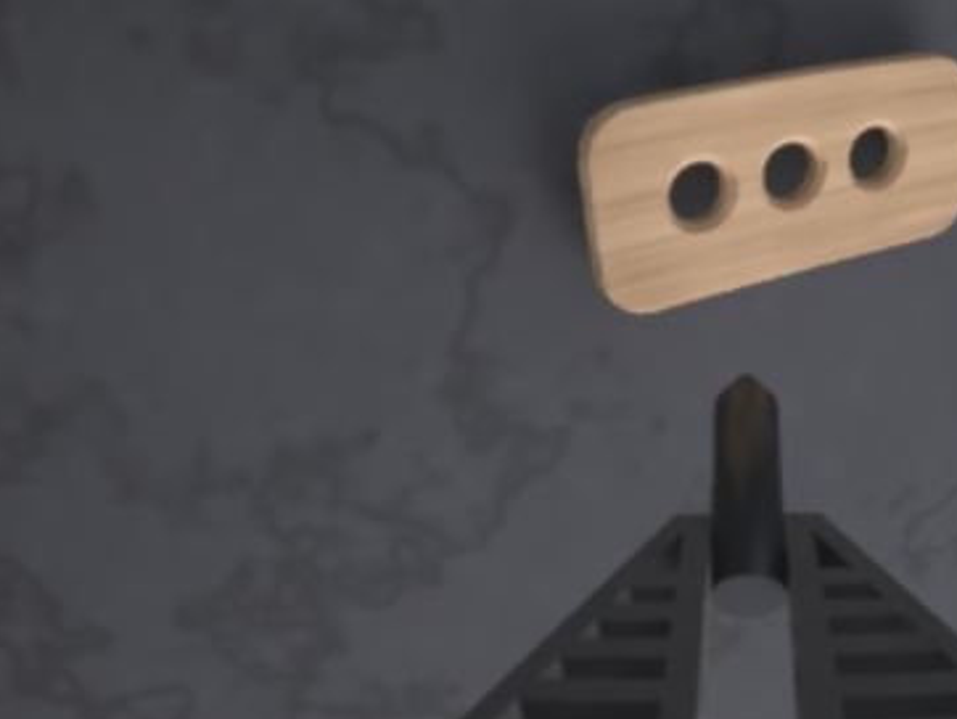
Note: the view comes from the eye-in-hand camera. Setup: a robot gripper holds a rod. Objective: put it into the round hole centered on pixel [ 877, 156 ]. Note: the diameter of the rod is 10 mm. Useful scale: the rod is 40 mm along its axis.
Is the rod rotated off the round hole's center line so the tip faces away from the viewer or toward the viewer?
away
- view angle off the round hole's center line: 38 degrees
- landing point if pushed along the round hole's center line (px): (713, 351)
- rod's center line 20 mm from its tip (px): (747, 477)
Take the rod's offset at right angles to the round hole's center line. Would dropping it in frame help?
No
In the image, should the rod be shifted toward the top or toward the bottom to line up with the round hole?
Toward the top
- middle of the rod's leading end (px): (745, 380)
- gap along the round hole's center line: 11.5 mm
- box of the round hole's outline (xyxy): [852, 126, 902, 185]
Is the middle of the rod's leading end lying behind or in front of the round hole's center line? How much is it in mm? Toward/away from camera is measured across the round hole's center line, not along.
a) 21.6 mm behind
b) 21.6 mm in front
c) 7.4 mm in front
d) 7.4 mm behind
c
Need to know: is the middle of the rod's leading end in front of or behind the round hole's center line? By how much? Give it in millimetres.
7.4 mm in front
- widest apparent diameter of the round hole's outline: 60 px
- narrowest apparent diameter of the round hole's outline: 48 px
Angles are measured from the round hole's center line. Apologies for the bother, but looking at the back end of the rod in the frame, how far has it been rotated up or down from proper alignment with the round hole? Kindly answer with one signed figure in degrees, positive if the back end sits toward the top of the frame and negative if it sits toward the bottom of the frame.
-28°
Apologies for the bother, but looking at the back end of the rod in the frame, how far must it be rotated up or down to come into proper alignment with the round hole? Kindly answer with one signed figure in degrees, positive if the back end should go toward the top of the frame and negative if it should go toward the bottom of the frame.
+28°
